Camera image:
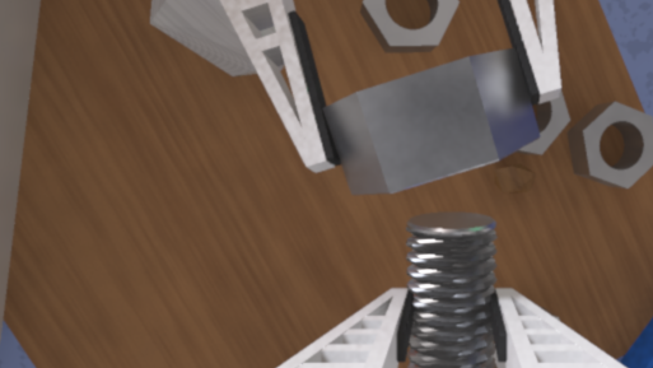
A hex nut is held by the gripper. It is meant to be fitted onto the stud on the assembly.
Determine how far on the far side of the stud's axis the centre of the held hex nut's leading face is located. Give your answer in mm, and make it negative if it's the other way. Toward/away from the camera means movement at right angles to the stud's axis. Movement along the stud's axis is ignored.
-13.9

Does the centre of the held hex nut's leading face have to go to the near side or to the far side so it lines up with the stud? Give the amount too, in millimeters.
far side, 13.9 mm

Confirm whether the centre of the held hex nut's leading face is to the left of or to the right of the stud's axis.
left

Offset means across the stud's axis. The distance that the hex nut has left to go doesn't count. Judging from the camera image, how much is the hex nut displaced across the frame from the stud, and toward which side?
1.1 mm toward the left

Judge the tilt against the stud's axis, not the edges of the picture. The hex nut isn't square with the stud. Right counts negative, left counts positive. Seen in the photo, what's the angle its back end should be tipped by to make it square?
-17°

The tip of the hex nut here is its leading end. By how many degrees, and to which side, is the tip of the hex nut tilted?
17° to the right

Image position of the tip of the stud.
(451, 219)

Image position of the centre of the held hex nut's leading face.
(445, 167)

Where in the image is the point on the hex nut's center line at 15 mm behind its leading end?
(421, 88)

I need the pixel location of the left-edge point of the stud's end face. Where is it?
(409, 219)

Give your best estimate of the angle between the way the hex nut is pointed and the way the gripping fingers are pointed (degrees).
19°

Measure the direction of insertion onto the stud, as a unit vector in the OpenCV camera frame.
[0.00, 0.98, 0.19]

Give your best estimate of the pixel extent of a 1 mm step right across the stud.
4.7

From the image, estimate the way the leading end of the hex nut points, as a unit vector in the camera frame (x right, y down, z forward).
[0.29, 0.94, 0.17]

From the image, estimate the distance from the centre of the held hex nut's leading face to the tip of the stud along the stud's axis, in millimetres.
12.9 mm

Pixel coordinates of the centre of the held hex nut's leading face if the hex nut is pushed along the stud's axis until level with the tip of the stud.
(445, 234)
